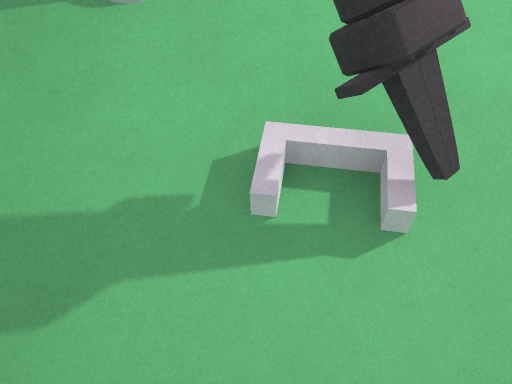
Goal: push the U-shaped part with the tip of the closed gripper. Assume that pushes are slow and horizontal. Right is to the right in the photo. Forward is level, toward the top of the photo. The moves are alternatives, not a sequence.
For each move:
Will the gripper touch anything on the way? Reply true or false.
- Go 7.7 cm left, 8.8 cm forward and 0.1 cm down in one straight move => false
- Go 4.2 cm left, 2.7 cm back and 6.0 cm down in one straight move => true
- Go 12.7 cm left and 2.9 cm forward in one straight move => false
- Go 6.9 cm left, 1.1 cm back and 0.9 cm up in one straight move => false
